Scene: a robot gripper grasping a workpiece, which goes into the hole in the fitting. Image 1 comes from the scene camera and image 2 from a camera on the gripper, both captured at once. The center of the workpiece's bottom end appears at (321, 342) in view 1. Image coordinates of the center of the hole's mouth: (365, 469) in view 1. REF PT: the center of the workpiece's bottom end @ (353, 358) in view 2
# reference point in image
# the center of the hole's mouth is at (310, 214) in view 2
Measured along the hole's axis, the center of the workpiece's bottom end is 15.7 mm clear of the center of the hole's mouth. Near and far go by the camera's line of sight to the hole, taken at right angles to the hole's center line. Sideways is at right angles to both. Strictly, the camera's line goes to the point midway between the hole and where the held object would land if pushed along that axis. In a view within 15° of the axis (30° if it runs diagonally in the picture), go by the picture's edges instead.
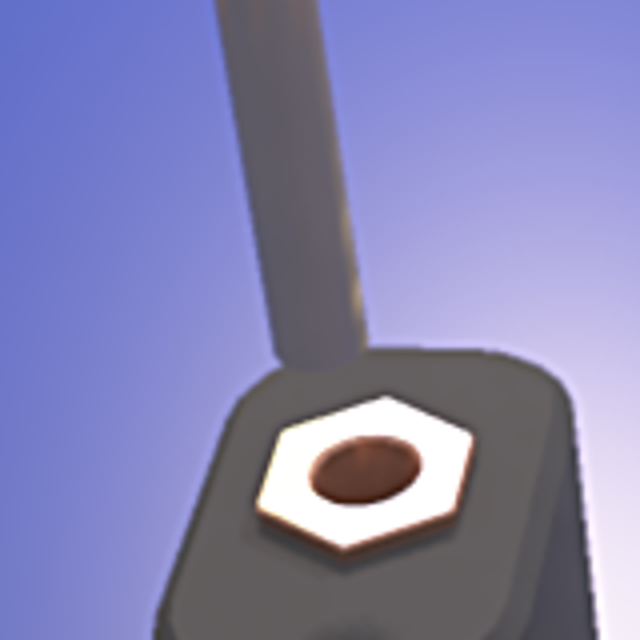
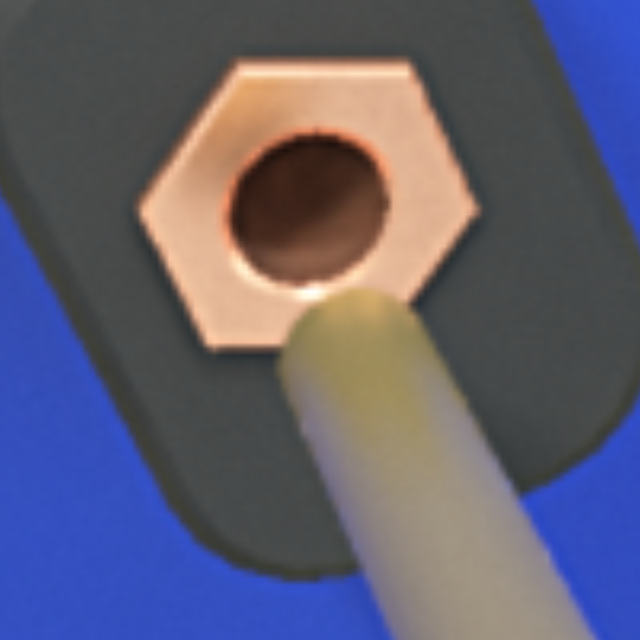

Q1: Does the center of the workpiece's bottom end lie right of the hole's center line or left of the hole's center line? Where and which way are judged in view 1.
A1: Left
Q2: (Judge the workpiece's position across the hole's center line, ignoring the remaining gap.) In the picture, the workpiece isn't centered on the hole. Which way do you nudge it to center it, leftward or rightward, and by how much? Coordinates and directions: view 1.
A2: Rightward, 2.0 mm
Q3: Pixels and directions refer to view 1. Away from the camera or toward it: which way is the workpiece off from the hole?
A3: toward
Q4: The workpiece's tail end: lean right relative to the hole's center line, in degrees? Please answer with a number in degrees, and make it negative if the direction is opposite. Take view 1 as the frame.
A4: 0
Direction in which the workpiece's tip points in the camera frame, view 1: [0.00, 0.83, 0.56]
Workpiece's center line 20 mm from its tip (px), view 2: (428, 512)
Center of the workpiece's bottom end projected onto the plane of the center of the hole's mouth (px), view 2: (303, 256)
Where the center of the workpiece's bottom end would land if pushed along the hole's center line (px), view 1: (344, 486)
